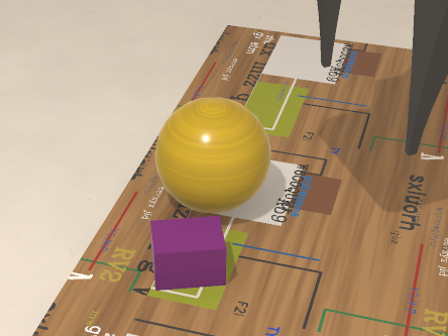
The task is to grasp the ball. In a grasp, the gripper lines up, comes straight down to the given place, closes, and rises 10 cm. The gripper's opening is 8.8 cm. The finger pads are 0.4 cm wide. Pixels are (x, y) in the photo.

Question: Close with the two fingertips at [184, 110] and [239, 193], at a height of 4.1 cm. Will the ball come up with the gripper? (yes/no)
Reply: yes
